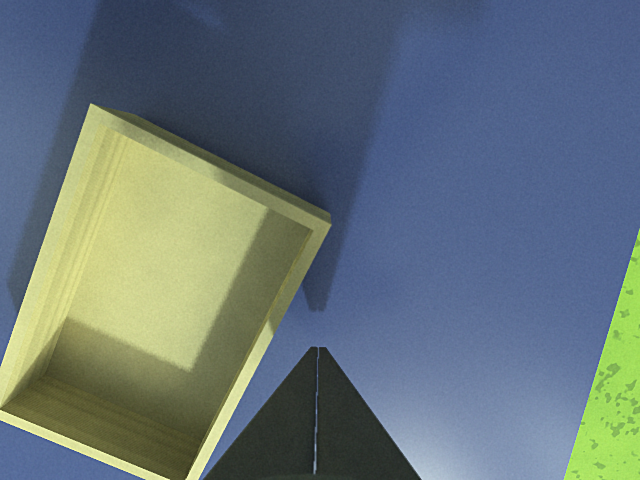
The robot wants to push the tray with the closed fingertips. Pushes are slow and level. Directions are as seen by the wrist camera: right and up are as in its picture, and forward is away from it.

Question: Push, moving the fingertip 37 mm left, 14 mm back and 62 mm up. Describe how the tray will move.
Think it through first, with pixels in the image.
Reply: The push goes from (318, 357) to (206, 183).
In the image, it goes mostly up.
The center of mass is at (167, 306). Projected to the push's height, it's at (163, 309).
The push's line passes right of the center of mass.
Pushing up, right of the center of mass, turns it counterclockwise.
Answer: It slides, and turns counterclockwise by about 40° (seen from above).
